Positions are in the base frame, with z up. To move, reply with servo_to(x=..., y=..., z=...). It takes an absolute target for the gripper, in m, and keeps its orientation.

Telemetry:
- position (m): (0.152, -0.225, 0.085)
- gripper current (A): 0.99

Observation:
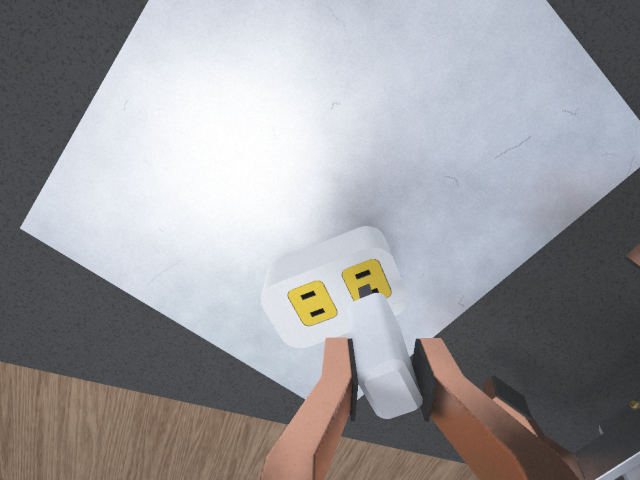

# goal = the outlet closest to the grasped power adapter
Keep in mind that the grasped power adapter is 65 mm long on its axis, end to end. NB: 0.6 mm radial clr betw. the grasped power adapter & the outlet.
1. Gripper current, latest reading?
0.99 A
